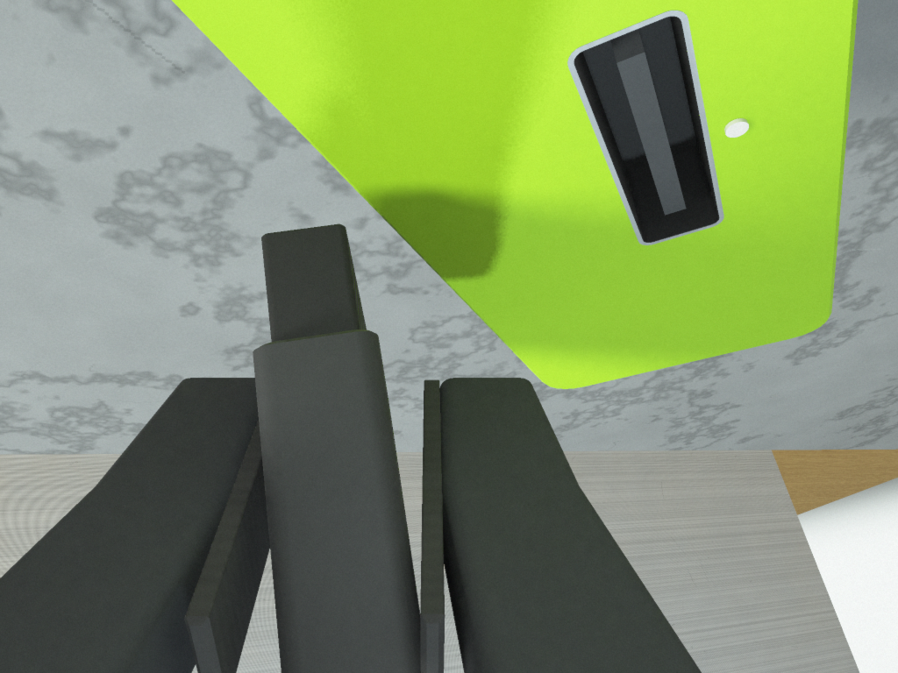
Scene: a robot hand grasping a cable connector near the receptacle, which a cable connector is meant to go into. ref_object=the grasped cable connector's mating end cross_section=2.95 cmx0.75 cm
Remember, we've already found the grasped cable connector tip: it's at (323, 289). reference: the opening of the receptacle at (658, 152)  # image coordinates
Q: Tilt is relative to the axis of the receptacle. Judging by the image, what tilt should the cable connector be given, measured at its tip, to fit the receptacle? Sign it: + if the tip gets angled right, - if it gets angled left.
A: 4°

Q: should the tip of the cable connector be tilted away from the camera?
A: yes

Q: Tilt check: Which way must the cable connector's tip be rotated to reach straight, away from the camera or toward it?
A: The tip must be rotated 9° away from the camera.

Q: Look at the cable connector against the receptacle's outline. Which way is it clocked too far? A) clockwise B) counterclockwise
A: A

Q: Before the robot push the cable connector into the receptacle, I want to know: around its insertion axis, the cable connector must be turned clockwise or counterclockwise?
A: Counterclockwise

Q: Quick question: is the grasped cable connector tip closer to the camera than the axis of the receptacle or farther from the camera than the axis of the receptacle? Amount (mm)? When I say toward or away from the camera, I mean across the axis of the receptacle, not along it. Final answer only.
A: 11.4 mm farther

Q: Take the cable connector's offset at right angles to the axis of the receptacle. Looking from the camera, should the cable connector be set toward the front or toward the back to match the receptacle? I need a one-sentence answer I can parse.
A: It should be set toward the front.
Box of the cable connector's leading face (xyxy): [259, 221, 366, 337]
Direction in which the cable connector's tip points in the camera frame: [-0.17, -0.94, 0.30]
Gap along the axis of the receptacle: 3.4 mm
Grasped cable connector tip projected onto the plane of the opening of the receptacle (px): (323, 263)
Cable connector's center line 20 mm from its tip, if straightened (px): (322, 469)
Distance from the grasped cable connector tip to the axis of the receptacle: 36.7 mm
